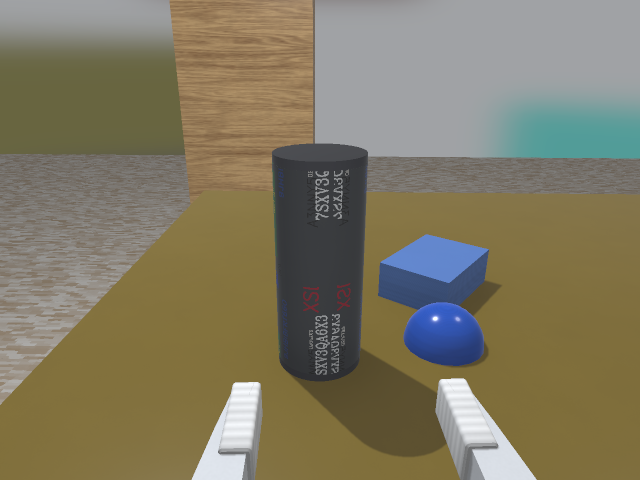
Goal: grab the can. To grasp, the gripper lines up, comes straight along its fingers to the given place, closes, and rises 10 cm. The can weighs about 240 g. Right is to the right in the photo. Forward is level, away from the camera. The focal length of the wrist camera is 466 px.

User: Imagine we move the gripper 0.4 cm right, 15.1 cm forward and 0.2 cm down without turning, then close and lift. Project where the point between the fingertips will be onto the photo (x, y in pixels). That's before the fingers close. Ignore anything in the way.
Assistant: [340, 225]

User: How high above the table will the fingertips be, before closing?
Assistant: 9.1 cm

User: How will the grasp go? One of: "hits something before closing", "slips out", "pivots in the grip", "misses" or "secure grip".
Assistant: hits something before closing
